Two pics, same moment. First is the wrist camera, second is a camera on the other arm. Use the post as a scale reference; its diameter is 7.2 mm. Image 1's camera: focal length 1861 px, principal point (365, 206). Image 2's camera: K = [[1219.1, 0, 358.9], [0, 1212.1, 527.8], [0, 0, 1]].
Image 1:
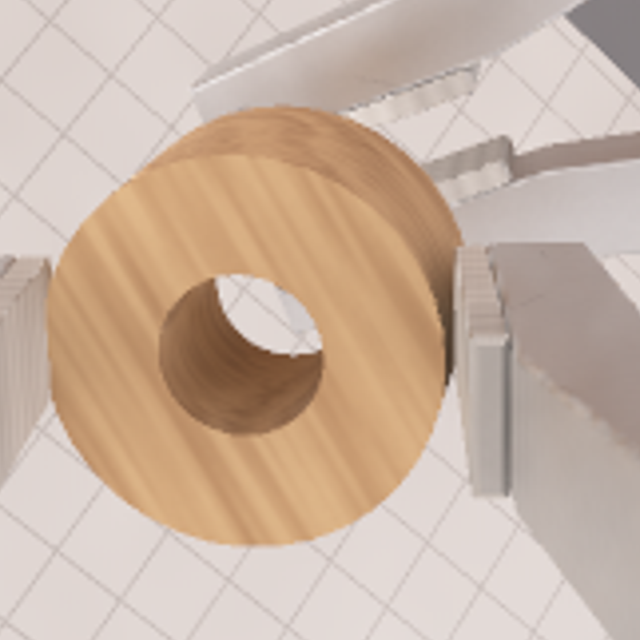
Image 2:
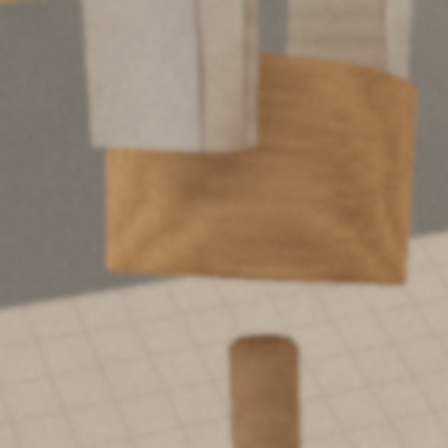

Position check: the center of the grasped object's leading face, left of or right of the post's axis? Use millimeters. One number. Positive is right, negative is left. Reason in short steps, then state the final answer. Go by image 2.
Leading end at (258, 278), post at (263, 339)
Gap along the axis ≈ 5.9 mm
Pushed straight on, it lands at (259, 337)
Its miss has a component of 4.1 px left
Scale that way ≈ 9.95 px/mm
Offset = 4.1 / 9.95 = 0.4 mm
Final answer: -0.4
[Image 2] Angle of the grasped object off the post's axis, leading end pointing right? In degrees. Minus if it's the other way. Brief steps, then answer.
Leading end at (258, 278)
10 mm back along its center line: (261, 175)
If it were straight, that would be at (255, 174)
The difference has a component of 5.7 px right
At about 10.3 px/mm, that's 5.7 / 10.3 = 0.6 mm
Its back end leans asin(0.6 / 10) = 3° that way, so its leading end points left
Final answer: -3
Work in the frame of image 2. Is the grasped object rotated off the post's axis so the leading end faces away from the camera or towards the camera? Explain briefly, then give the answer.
If it were straight, the grasped object would be seen about 82° from end-on
It's seen about 91° from end-on
Its back end leans 91 - 82 = 9° away from the camera, so its leading end points towards the camera
Final answer: Towards
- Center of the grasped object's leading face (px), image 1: (289, 283)
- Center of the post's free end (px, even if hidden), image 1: (300, 255)
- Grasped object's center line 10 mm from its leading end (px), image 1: (264, 320)
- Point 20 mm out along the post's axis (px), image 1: (296, 322)
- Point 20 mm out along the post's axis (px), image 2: (258, 130)
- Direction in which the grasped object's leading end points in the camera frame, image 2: [-0.05, 0.98, 0.18]
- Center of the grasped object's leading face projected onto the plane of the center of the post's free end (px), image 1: (291, 265)
